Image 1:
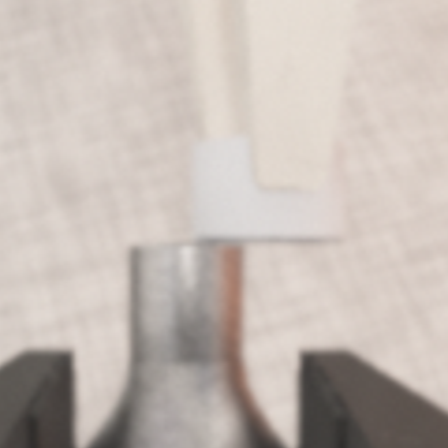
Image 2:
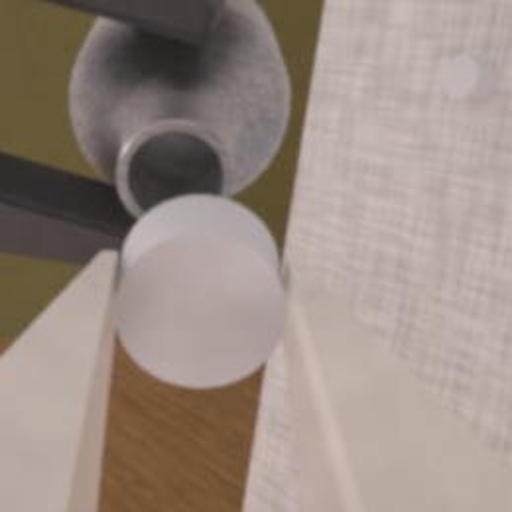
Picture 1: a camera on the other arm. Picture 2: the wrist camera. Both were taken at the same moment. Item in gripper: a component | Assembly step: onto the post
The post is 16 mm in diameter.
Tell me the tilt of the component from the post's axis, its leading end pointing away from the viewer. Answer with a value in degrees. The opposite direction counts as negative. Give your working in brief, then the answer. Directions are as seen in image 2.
Leading end at (199, 268)
10 mm back along its center line: (200, 300)
If it were straight, that would be at (200, 300)
The difference has a component of 0.0 px away from the viewer
At about 6.88 px/mm, that's 0.0 / 6.88 = 0.0 mm
Its back end leans asin(0.0 / 10) = 0° that way
So: 0
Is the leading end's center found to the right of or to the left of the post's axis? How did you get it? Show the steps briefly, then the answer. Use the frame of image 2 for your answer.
Leading end at (199, 268), post at (175, 177)
Gap along the axis ≈ 0.8 mm
Pushed straight on, it lands at (199, 265)
Its miss has a component of 25.7 px to the right
Scale that way ≈ 7.29 px/mm
Offset = 25.7 / 7.29 = 3.5 mm
So: Right
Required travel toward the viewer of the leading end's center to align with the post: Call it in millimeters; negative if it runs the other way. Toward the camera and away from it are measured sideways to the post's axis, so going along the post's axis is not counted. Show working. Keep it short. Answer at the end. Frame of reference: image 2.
Image 2: leading end at (199, 268), post at (175, 177)
Image 1: leading end at (269, 241), post at (186, 245)
Let g be the gap along the axis, d the offset away from image 2's camera, and s the offset to the right in image 2
s ≈ 3.5 mm
In image 2 it looks 12.4 mm out along the axis: 0.34 g + 0.94 d - 0.04 s = 12.4
In image 1 it looks 0.6 mm out along the axis: 1.0 g - 0.01 d - 0.03 s = 0.6
Solving: g = 0.8 mm, d = 13.0 mm
So: +13.0
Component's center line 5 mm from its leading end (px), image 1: (268, 206)
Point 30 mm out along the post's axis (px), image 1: (186, 30)
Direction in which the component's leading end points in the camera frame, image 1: [0.00, 1.00, -0.01]
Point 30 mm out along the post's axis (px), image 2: (170, 272)
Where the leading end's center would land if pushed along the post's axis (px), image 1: (269, 246)
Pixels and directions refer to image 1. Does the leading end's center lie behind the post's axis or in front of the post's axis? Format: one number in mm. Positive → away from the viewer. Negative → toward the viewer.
+7.1
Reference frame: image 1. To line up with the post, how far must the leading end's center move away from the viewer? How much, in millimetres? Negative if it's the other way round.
-7.1
